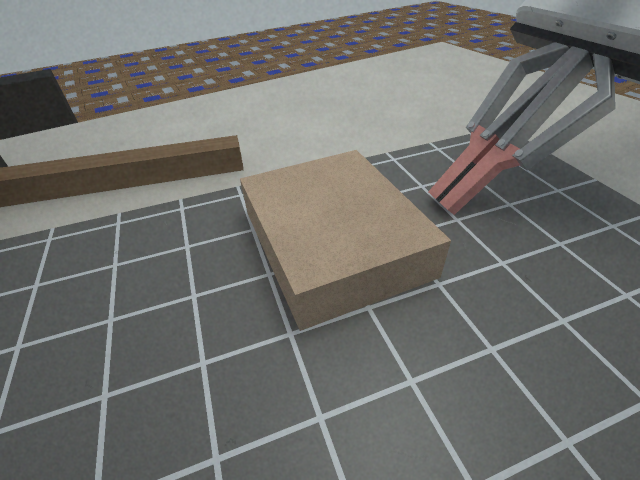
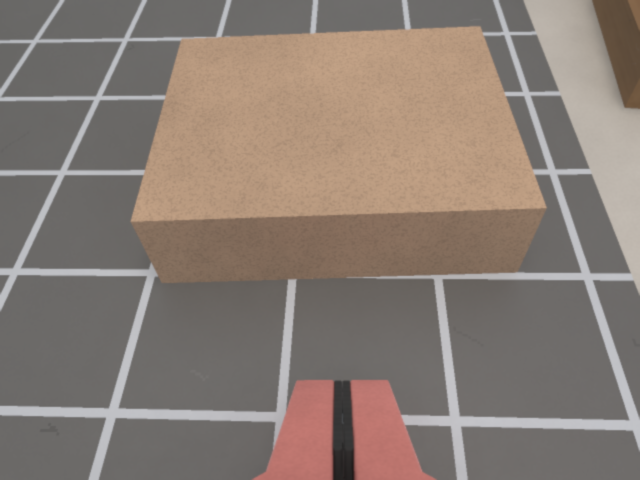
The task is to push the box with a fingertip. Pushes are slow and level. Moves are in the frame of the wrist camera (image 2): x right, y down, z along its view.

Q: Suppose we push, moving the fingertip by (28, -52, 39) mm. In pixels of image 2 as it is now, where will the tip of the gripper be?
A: (423, 204)

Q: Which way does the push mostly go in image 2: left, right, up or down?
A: up

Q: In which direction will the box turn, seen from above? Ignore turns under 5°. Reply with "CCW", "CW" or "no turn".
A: CCW
